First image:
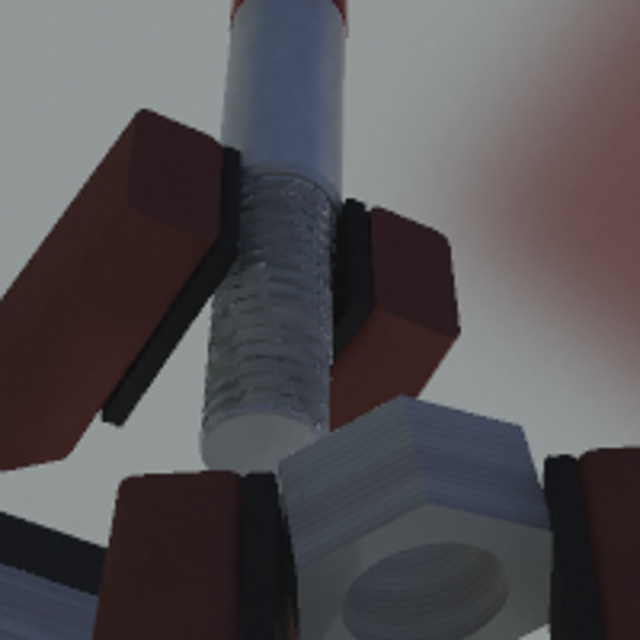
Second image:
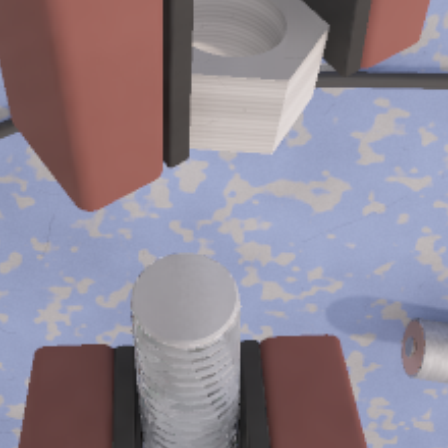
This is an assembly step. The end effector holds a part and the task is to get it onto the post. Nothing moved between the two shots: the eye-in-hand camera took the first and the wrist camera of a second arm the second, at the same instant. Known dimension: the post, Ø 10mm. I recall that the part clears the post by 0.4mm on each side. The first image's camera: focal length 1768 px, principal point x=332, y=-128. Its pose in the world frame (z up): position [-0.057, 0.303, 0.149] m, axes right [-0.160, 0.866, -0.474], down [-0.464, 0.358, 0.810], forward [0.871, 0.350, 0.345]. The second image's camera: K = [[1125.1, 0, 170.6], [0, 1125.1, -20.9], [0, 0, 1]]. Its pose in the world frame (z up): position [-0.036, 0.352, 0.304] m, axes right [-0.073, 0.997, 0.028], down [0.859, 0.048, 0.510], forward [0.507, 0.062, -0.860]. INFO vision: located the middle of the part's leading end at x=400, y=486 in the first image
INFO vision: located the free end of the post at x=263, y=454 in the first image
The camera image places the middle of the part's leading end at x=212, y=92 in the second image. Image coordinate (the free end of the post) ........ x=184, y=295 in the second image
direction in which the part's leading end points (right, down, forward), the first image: [-0.16, -0.54, 0.83]
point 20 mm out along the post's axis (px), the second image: x=178, y=144
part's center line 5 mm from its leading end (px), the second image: x=220, y=49
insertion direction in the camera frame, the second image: [0.03, 0.76, 0.65]
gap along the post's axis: 11.0 mm
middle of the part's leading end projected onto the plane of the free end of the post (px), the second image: x=213, y=170
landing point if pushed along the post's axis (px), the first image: x=397, y=357
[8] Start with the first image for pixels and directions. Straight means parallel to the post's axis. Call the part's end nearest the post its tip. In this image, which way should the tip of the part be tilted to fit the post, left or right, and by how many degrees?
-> Right, 10 degrees
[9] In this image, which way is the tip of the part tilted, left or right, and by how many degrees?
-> Left, 10 degrees
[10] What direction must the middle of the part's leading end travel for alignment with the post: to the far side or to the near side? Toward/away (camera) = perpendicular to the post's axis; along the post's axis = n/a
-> far side
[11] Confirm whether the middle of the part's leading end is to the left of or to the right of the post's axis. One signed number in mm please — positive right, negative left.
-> 9.6
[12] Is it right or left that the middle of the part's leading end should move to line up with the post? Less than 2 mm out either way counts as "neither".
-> left
